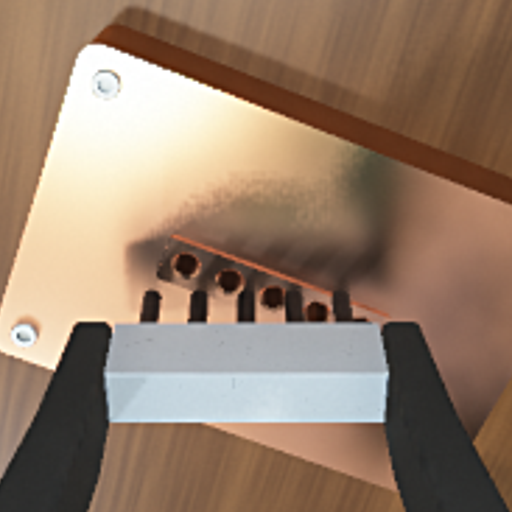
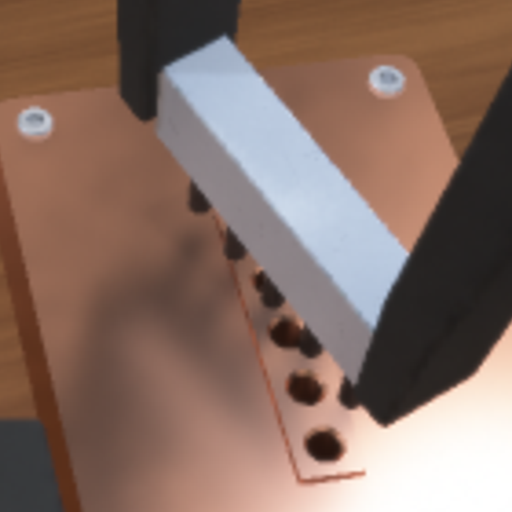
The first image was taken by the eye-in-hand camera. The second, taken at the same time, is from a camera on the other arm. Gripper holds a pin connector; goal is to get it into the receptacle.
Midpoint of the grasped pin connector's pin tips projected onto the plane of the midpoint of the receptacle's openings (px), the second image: [271, 303]
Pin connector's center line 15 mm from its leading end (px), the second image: [286, 235]
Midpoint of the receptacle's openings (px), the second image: [288, 332]
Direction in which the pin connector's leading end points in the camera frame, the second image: [0.05, 0.48, 0.87]
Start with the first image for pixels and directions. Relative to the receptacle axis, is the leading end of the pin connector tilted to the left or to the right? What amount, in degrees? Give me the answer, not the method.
4° left
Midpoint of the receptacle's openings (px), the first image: [273, 298]
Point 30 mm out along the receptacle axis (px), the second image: [333, 179]
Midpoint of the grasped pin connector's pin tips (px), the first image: [246, 297]
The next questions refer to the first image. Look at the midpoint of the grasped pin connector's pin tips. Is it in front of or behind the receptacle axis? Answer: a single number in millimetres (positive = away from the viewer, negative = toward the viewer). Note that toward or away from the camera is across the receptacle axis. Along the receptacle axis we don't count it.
0
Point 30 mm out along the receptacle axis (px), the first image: [265, 392]
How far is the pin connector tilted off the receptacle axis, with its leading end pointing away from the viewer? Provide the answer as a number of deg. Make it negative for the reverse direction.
-6
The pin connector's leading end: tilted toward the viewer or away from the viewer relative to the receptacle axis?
Toward
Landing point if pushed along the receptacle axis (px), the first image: [247, 293]
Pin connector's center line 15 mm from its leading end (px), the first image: [246, 349]
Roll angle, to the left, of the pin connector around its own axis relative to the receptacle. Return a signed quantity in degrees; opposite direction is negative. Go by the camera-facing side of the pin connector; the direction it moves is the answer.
21
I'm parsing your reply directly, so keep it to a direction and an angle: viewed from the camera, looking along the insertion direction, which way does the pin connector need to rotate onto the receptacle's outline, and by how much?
clockwise 21°
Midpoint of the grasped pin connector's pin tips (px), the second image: [272, 297]
